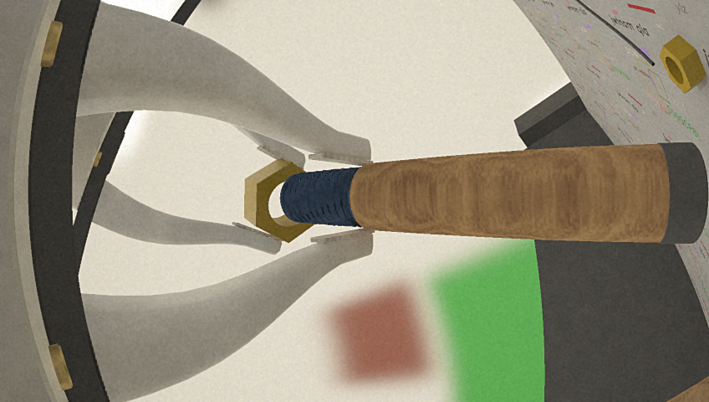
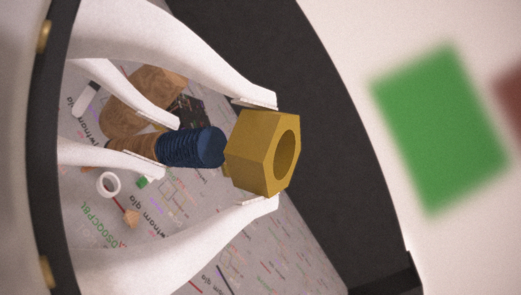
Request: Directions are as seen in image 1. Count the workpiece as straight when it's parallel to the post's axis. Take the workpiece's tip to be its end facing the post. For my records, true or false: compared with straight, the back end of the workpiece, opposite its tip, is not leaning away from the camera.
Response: False
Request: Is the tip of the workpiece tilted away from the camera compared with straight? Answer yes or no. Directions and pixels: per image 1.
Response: no
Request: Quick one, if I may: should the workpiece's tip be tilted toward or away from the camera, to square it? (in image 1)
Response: Away
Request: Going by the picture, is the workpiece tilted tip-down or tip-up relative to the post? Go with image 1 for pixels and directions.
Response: tip-down
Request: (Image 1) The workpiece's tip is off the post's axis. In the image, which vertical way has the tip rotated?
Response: Down
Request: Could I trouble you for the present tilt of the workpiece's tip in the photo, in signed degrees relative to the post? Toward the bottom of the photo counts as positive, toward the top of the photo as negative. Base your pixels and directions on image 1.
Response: +11°
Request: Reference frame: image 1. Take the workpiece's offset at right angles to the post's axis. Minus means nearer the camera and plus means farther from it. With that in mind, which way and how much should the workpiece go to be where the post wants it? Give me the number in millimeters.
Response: -6 mm
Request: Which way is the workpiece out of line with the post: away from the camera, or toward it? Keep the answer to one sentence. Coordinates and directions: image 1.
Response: It is out of line away from the camera.
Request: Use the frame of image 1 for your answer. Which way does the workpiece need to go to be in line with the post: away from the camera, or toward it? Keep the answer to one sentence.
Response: It needs to go toward the camera.
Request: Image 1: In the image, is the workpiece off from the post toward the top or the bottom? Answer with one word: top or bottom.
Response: bottom
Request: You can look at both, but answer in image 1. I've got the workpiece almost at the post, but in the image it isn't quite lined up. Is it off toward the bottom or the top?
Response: bottom
